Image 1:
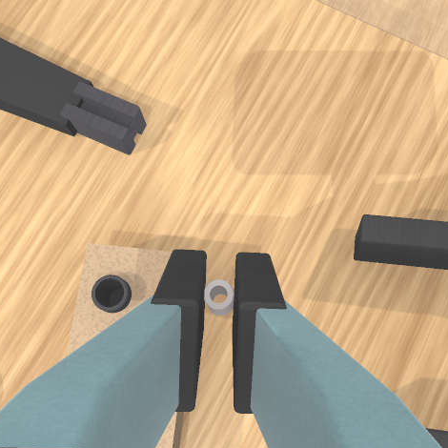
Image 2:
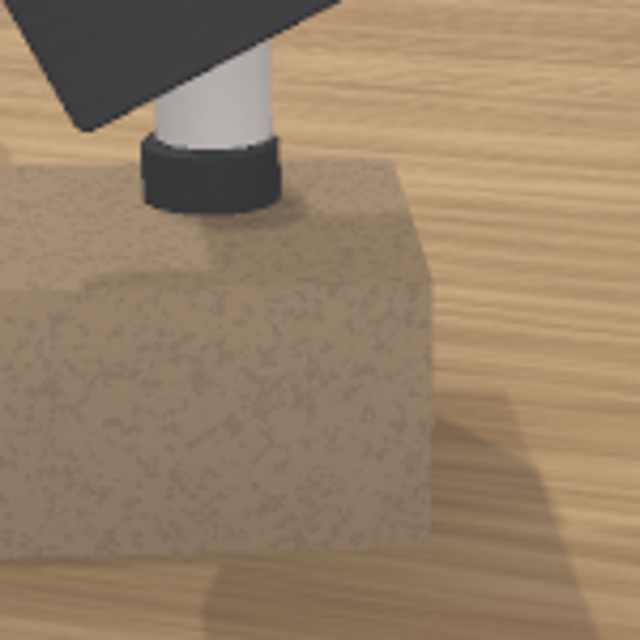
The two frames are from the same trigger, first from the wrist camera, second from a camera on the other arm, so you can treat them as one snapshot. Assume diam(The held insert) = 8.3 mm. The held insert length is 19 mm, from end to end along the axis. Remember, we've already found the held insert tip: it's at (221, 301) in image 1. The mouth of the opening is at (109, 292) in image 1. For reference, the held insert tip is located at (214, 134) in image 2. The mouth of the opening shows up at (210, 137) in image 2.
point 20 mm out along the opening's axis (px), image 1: (91, 282)
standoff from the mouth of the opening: 9 mm
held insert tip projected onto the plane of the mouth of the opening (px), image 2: (216, 261)
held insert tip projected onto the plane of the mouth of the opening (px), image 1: (222, 305)

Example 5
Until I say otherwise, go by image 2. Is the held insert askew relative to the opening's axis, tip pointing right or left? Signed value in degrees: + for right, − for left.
1

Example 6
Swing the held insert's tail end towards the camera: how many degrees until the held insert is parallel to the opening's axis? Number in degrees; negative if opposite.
0

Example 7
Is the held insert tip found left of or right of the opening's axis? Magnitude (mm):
0 mm

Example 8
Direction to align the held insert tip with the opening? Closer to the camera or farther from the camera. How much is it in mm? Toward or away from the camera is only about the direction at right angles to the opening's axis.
37 mm farther

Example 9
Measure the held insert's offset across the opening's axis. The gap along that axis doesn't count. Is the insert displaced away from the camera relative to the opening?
No

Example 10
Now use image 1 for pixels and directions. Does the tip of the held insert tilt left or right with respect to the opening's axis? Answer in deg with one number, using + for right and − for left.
0
